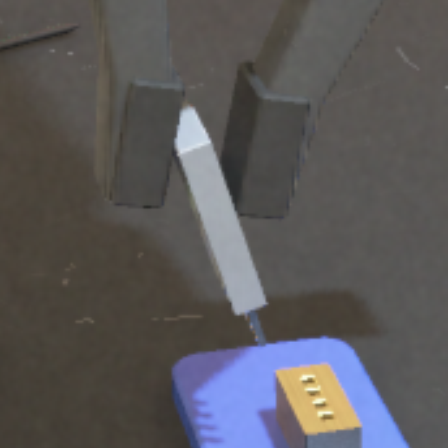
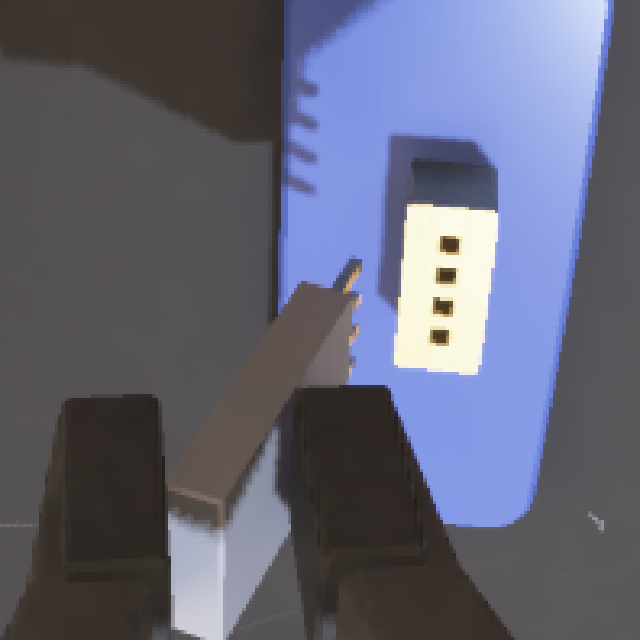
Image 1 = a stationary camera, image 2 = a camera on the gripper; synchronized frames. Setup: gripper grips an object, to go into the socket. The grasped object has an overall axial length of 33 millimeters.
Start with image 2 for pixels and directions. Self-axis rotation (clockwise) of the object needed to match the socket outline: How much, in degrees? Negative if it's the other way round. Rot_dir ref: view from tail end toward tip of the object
0
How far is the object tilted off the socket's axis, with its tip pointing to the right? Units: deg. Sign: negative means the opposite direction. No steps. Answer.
16
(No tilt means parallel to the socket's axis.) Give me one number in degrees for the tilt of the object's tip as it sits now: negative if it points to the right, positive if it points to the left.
-16°
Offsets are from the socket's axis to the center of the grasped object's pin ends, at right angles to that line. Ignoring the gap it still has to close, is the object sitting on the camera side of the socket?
Yes
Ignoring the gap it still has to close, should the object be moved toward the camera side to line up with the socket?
No
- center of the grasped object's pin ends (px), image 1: (254, 327)
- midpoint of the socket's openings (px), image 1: (317, 397)
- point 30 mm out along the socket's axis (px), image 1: (316, 205)
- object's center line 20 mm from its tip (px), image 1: (212, 207)
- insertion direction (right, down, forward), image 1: [-0.02, 0.90, 0.43]
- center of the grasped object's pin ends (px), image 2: (353, 312)
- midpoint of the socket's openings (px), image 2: (444, 292)
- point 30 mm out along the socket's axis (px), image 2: (433, 518)
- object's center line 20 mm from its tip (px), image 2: (263, 456)
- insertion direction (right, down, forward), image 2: [0.18, -0.70, 0.69]
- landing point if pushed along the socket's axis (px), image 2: (361, 245)
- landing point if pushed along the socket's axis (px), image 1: (255, 390)
